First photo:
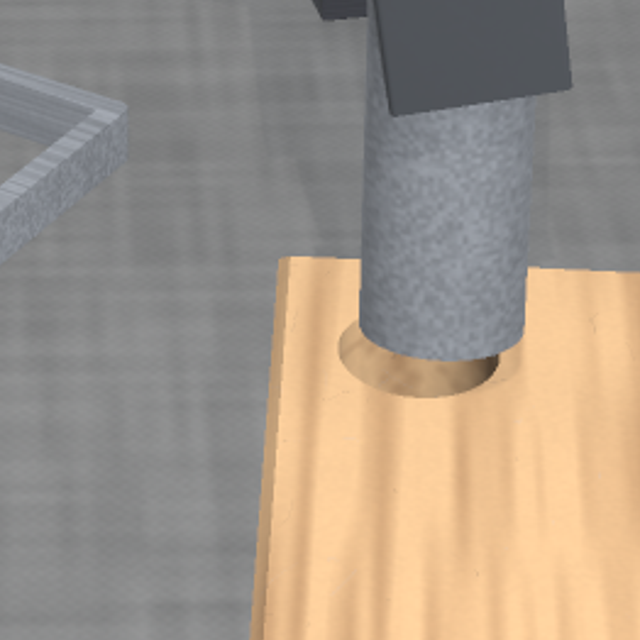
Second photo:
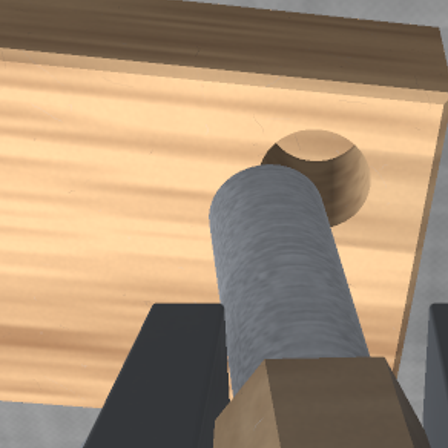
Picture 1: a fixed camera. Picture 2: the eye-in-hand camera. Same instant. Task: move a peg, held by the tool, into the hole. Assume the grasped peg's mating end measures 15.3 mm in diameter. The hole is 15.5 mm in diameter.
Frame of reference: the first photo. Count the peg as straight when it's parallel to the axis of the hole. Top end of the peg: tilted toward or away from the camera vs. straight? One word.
away

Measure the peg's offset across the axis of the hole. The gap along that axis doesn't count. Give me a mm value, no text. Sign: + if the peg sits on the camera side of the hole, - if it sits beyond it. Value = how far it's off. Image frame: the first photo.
6.1

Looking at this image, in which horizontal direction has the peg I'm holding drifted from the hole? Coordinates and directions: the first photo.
To the right.

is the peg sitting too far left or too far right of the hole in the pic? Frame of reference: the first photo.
too far right

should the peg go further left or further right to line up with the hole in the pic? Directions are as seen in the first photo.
further left
